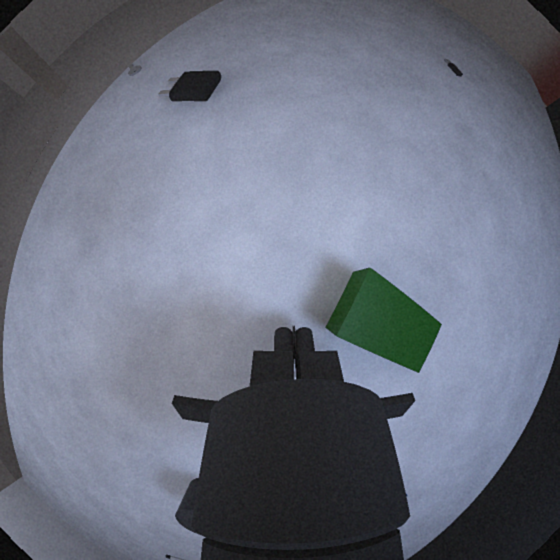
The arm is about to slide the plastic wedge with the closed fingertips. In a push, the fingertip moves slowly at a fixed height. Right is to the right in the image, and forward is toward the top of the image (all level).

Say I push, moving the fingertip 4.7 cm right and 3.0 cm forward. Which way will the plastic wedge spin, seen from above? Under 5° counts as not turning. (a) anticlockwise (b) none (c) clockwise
c
